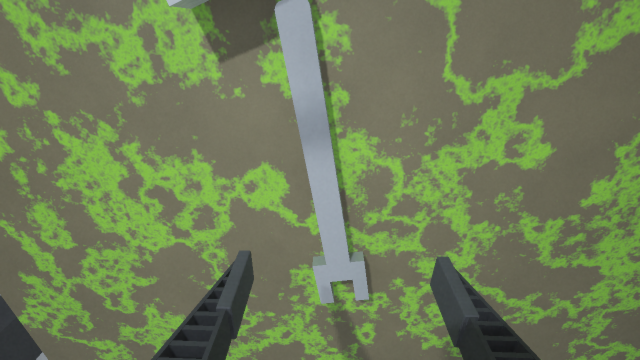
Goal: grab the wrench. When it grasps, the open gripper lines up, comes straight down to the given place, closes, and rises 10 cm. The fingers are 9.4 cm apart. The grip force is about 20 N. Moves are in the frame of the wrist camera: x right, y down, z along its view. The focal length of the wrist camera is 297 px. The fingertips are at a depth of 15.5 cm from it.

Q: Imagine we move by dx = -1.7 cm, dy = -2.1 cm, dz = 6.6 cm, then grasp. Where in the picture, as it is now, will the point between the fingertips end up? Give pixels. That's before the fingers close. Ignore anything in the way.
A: (312, 213)

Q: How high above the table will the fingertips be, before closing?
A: 1.6 cm

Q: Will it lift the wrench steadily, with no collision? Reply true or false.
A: false
